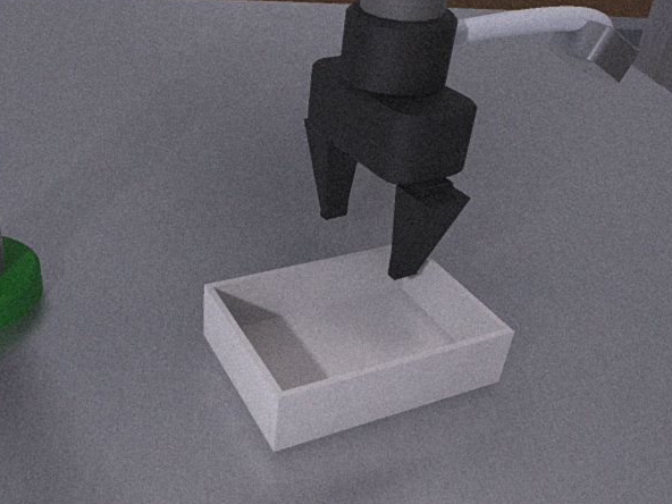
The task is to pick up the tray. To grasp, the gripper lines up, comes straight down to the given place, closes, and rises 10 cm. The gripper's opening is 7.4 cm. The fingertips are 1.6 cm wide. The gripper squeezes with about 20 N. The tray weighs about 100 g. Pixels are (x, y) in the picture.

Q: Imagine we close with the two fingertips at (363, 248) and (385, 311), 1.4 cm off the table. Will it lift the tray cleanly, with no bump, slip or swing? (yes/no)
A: yes
